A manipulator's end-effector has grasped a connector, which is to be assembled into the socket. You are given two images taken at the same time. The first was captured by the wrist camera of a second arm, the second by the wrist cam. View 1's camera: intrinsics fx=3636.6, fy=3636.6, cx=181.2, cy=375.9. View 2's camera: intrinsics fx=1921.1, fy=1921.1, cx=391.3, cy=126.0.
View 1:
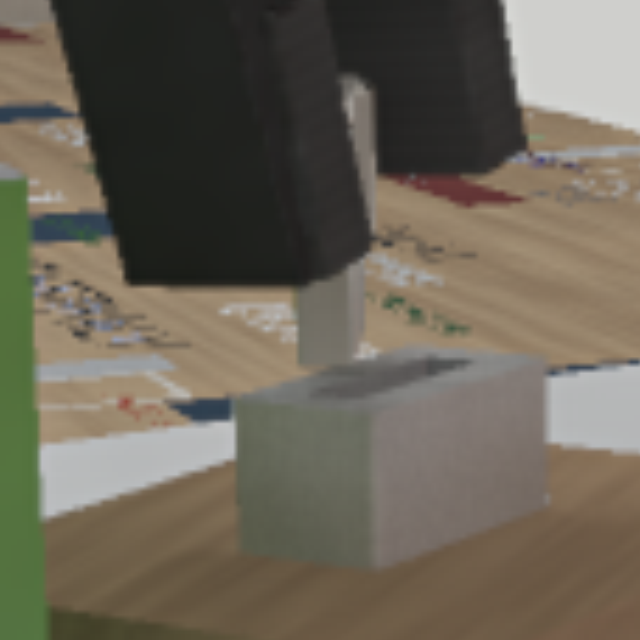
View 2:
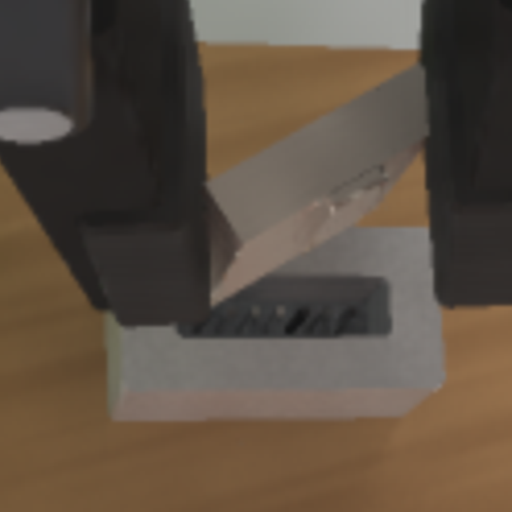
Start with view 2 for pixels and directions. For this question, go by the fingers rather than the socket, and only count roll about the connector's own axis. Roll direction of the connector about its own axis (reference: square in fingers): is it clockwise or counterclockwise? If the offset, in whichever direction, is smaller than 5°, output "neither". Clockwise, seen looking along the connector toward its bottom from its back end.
counterclockwise

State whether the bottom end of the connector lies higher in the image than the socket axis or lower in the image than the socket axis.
higher

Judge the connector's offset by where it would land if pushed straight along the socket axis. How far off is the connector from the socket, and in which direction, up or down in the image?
5 mm up

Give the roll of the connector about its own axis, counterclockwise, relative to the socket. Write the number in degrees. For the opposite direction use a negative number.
31

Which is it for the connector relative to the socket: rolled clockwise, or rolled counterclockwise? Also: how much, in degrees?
31° counterclockwise
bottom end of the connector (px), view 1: [332, 349]
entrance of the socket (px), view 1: [393, 377]
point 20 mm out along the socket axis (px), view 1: [386, 128]
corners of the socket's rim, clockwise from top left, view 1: [303, 393], [426, 356], [479, 361], [358, 399]
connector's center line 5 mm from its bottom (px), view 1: [330, 288]
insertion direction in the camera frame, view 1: [0.04, 0.98, 0.18]
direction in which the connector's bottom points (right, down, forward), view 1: [0.04, 0.98, 0.18]
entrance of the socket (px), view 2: [284, 306]
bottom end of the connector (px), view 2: [278, 234]
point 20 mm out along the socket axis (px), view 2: [335, 237]
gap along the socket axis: 0.002 m
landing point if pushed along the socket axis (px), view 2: [274, 241]
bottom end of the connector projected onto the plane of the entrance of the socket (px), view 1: [333, 373]

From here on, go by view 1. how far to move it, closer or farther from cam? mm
closer, 3 mm

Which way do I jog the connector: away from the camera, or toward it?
toward

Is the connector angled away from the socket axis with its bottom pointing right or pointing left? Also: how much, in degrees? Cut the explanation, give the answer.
0°

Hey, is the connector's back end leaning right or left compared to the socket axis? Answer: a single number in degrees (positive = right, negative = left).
0
